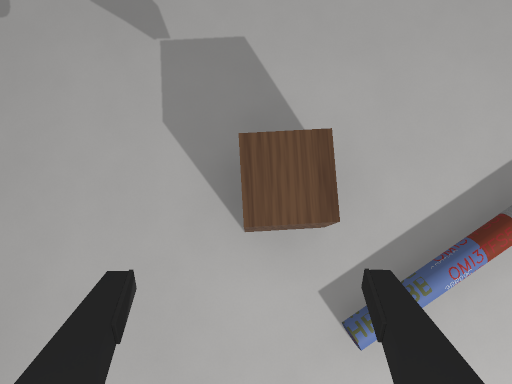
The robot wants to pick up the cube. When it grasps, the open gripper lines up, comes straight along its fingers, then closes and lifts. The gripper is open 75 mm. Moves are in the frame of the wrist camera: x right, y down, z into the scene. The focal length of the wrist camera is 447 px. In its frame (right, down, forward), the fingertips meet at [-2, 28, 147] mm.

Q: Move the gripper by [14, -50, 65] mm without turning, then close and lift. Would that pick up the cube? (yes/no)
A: yes
